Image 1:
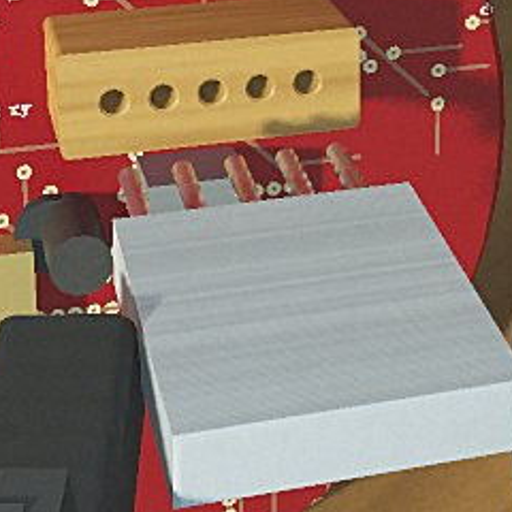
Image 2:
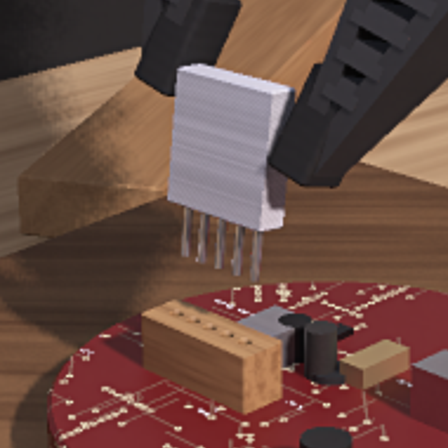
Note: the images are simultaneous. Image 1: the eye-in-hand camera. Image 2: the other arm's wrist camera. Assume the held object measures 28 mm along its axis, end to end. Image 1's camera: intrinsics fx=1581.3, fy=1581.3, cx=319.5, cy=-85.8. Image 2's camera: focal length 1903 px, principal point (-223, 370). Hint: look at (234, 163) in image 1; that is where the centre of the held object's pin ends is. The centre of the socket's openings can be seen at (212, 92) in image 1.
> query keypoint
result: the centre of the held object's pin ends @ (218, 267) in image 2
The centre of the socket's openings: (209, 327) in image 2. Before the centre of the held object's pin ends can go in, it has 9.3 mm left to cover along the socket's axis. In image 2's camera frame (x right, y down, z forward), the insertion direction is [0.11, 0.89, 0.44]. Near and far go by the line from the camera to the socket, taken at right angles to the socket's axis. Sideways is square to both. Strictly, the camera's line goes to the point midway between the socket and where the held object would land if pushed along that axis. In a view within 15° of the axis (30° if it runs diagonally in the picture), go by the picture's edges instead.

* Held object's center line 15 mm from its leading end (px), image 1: (291, 295)
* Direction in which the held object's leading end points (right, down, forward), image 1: [-0.27, -0.36, 0.89]
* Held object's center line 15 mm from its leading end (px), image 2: (227, 167)
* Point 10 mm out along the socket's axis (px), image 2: (209, 265)
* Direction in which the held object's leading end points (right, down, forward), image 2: [0.00, 0.93, 0.37]
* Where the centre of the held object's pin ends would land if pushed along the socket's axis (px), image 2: (219, 325)
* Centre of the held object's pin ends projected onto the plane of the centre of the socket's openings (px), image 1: (207, 113)
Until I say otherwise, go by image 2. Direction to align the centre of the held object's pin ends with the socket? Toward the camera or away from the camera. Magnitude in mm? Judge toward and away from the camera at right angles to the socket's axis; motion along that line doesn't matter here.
0.7 mm toward
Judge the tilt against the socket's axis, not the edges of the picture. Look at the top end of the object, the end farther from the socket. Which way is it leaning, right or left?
Right
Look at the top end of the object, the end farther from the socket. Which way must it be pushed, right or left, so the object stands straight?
Left
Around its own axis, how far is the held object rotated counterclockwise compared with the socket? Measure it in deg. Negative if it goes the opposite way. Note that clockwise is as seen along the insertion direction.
0
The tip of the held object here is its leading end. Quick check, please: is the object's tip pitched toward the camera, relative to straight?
Yes
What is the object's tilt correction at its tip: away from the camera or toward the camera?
The tip needs 6° away from the camera.
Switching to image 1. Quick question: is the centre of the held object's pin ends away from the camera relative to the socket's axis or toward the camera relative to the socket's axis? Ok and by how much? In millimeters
1.2 mm away
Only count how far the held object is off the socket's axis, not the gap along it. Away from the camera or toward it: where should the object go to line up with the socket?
Toward it
